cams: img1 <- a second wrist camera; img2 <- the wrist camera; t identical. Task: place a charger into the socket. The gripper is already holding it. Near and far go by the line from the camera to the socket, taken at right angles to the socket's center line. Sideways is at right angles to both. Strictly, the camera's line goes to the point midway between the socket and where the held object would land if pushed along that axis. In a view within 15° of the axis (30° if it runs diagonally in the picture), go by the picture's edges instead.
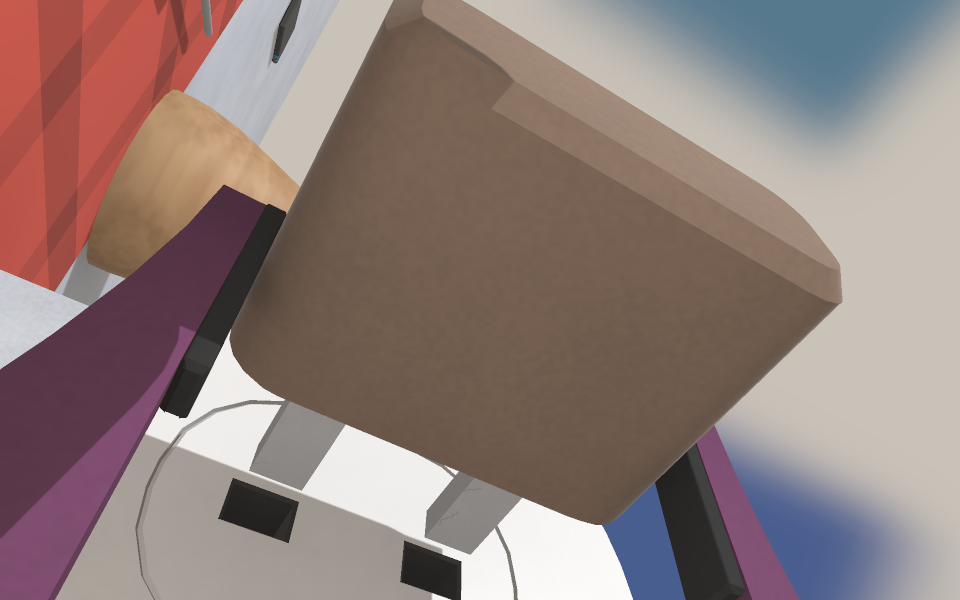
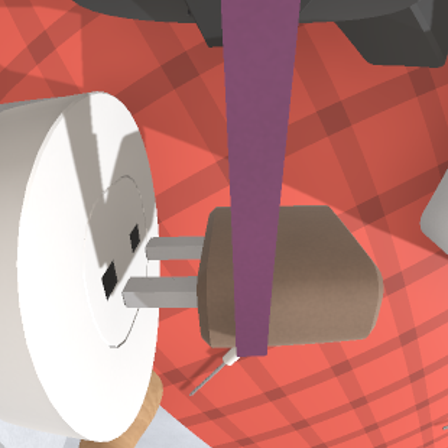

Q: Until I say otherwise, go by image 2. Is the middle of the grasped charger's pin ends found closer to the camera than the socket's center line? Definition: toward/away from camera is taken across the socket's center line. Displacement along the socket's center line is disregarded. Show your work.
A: Image 2: tip at [138, 267], socket at [123, 256]
Image 1: tip at [365, 503], socket at [349, 541]
Let g be the gap along the axis, d the offset away from image 2's camera, and s the offset downward in image 2
s ≈ 2.8 mm
In image 2 it looks 3.6 mm out along the axis: 0.94 g + 0.33 d - 0.01 s = 3.6
In image 1 it looks -1.2 mm across the axis (right is positive): -0.99 d + 0.11 s = -1.2
Solving: g = 3.3 mm, d = 1.5 mm
=> No

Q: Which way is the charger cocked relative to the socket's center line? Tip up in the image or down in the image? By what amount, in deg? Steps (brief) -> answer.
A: Tip at [138, 267]
50 mm back along its center line: [336, 262]
If it were straight, that would be at [336, 263]
The difference has a component of 1.0 px up in the image
At about 3.95 px/mm, that's 1.0 / 3.95 = 0.3 mm
Its tail end leans asin(0.3 / 50) = 0° that way
=> 0°

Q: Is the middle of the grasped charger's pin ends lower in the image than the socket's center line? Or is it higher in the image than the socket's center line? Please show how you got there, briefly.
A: Tip at [138, 267], socket at [123, 256]
Gap along the axis ≈ 3.3 mm
Pushed straight in, it lands at [125, 267]
Its miss has a component of 11.3 px down in the image
Scale that way ≈ 3.98 px/mm
Offset = 11.3 / 3.98 = 2.8 mm
=> Lower

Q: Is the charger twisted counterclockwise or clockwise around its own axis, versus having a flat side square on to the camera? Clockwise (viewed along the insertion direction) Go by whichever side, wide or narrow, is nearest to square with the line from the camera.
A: Counterclockwise
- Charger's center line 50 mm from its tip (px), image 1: [616, 165]
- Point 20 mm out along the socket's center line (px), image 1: [430, 433]
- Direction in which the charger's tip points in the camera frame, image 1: [-0.51, 0.72, 0.48]
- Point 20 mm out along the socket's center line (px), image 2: [202, 255]
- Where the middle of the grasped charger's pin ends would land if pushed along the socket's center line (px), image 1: [353, 519]
